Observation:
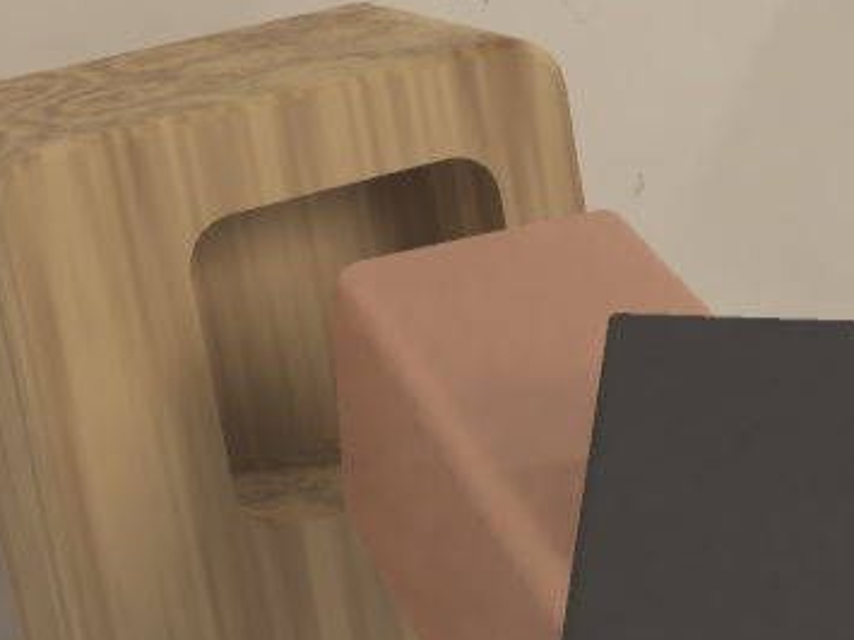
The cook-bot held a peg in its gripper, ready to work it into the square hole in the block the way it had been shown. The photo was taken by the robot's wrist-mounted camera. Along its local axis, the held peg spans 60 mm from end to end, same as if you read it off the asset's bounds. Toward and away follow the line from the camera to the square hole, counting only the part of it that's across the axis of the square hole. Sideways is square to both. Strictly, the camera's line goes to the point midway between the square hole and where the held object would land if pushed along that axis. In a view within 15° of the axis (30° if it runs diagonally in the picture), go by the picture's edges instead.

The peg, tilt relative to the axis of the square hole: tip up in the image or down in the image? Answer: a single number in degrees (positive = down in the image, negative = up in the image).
-13.7

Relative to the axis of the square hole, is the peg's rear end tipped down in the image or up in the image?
Down

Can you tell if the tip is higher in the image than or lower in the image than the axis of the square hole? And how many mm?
Higher, 2 mm

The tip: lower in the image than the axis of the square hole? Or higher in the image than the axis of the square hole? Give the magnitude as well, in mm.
Higher, 2 mm

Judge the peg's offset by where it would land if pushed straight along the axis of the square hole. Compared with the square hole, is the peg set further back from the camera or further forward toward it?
Further back

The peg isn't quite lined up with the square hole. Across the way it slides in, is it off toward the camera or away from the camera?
away

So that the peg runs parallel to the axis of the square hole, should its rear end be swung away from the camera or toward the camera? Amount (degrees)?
Toward, 8.7°

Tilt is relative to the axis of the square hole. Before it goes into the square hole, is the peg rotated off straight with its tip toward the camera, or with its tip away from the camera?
It's rotated with its tip toward the camera.

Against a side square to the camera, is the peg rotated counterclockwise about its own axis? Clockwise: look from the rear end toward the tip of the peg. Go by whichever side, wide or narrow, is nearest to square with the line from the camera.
No

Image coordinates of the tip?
(483, 366)

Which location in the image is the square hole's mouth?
(370, 342)

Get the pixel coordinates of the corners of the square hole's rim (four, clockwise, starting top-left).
(180, 226), (492, 146), (543, 446), (244, 543)

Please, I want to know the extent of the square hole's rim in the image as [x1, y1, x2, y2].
[180, 146, 543, 543]

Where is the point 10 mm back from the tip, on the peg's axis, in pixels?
(550, 455)

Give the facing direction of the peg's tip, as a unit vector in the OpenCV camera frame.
[-0.44, -0.40, 0.81]

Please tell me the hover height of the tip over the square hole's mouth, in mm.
12 mm

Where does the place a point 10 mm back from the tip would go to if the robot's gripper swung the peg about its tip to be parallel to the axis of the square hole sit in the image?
(555, 407)

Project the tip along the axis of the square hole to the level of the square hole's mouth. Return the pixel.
(409, 323)
